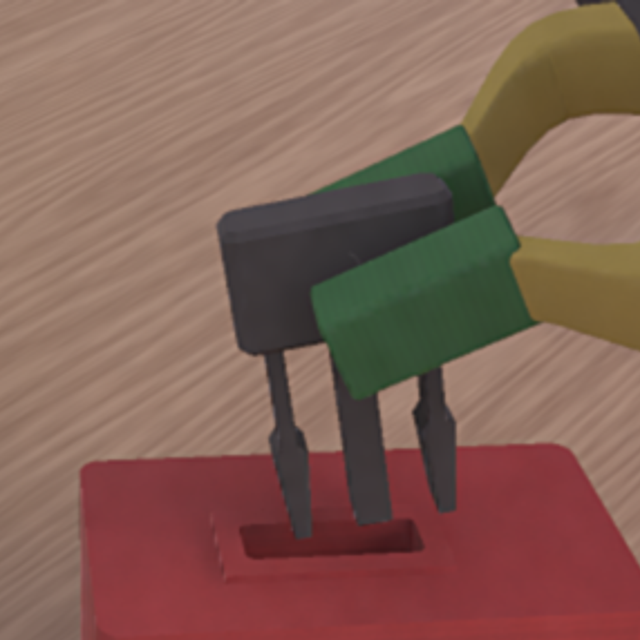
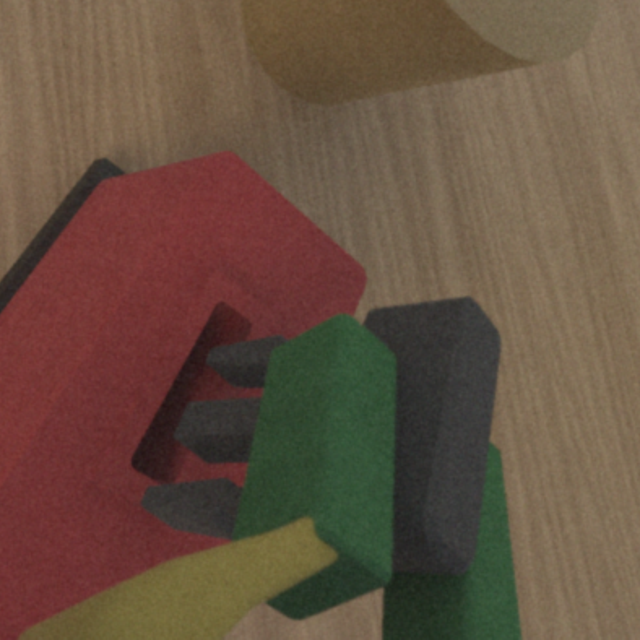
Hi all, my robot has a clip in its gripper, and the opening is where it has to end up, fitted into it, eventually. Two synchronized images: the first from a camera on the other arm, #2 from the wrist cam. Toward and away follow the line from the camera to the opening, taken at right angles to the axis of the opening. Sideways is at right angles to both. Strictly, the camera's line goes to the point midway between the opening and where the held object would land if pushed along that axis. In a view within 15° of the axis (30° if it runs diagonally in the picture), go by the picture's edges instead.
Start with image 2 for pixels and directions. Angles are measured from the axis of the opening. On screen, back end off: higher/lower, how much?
Higher, 9°
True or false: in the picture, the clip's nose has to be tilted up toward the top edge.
True
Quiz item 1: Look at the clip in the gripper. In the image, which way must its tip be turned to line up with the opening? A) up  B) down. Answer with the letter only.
A
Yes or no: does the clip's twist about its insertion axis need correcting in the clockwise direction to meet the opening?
No
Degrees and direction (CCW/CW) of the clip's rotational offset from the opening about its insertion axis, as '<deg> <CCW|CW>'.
3 CW
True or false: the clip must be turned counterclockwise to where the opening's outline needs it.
True
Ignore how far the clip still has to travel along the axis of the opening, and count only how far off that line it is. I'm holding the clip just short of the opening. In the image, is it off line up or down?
down
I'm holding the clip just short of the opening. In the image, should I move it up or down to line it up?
up
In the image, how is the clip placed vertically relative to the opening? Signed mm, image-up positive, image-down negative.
-5.6 mm
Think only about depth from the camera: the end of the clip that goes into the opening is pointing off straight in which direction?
Toward the camera
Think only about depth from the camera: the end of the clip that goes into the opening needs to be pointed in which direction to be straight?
Away from the camera
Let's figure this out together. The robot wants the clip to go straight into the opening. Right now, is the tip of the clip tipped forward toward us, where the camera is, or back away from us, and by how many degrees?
Forward toward us, 10 degrees.
